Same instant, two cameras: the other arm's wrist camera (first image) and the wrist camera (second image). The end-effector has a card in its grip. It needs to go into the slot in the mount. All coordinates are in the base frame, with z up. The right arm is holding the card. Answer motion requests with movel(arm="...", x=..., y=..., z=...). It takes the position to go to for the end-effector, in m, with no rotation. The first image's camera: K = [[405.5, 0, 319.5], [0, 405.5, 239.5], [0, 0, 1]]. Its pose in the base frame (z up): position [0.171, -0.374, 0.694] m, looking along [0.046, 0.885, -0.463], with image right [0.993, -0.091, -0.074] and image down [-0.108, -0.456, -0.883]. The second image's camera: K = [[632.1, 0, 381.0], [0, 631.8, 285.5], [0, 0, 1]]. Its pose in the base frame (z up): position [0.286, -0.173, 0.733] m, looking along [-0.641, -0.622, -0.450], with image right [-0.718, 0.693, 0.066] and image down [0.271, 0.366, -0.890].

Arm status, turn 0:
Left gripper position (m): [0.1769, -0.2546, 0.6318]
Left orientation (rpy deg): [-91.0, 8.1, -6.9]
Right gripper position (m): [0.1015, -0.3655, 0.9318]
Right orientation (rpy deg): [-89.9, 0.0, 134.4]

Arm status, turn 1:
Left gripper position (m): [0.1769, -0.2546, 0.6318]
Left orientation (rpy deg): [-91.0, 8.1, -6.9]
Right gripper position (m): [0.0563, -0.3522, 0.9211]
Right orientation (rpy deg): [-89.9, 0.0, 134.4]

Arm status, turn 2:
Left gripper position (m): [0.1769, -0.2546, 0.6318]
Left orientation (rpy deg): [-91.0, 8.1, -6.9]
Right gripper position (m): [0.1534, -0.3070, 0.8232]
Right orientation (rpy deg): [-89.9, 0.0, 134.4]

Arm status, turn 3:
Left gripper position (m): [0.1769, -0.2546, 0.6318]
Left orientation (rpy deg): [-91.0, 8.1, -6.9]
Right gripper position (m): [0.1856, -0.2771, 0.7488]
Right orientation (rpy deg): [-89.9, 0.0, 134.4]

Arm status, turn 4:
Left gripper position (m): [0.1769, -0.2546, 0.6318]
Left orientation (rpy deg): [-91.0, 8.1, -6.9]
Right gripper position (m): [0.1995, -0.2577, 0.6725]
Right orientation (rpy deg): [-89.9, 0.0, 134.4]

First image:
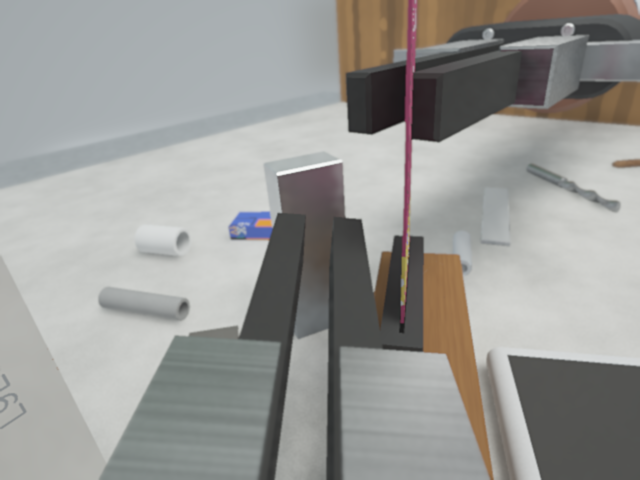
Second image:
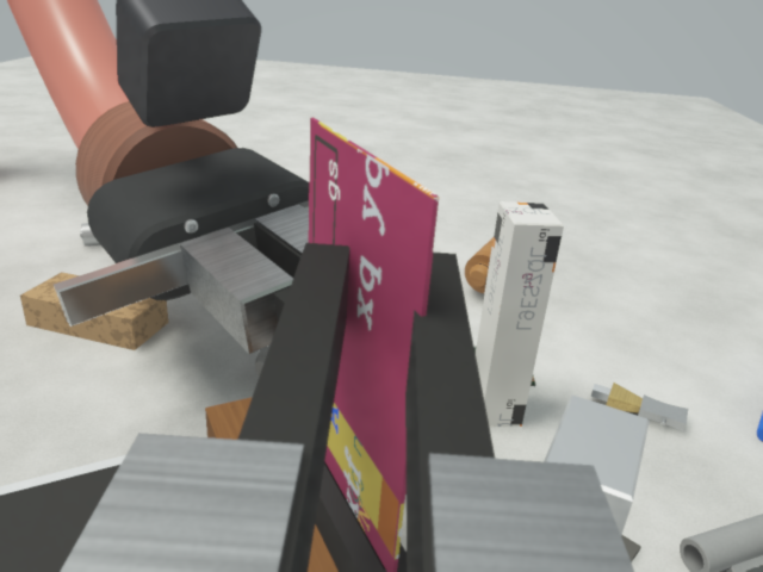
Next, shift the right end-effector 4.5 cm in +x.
movel(arm="right", x=0.2445, y=-0.2577, z=0.6725)
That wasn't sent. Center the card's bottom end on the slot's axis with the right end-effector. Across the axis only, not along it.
movel(arm="right", x=0.1984, y=-0.2612, z=0.6725)
